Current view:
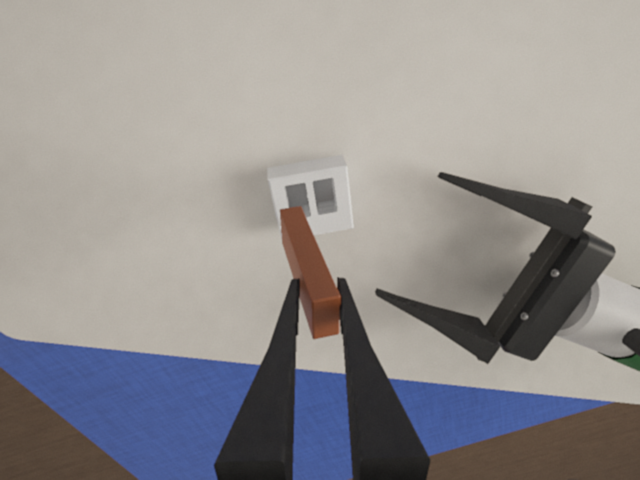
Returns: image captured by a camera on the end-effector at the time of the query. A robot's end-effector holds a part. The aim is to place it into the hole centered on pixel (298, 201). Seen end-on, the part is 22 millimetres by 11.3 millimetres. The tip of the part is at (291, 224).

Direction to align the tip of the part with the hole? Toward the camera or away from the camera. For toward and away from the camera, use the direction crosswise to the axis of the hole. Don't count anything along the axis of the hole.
away
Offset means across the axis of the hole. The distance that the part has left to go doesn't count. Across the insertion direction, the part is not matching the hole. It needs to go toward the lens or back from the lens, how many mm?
Back from the lens, 3.0 mm.
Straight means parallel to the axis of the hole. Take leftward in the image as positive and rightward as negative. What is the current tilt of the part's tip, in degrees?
7.7°
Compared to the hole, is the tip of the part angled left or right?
Left.
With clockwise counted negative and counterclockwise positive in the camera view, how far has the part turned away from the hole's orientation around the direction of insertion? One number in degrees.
-7.0°
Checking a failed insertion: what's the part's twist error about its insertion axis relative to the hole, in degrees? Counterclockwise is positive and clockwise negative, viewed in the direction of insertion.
-7.0°
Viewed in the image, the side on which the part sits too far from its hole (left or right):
Left
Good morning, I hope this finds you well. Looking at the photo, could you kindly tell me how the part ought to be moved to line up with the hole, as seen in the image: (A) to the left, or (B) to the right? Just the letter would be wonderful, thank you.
B
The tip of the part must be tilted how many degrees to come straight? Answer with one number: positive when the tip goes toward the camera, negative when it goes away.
-2.9°
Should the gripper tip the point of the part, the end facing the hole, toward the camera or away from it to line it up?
Away from it
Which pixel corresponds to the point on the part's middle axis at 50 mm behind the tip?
(314, 288)
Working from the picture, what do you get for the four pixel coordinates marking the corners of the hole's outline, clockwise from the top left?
(284, 186), (305, 182), (311, 216), (291, 220)
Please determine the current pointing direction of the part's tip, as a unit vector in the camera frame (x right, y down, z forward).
[-0.26, -0.57, 0.78]
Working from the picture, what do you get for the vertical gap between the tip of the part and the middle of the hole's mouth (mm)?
29.0 mm
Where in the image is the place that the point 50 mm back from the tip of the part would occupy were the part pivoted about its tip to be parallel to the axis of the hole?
(298, 286)
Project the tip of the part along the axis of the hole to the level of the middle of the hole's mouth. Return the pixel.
(288, 198)
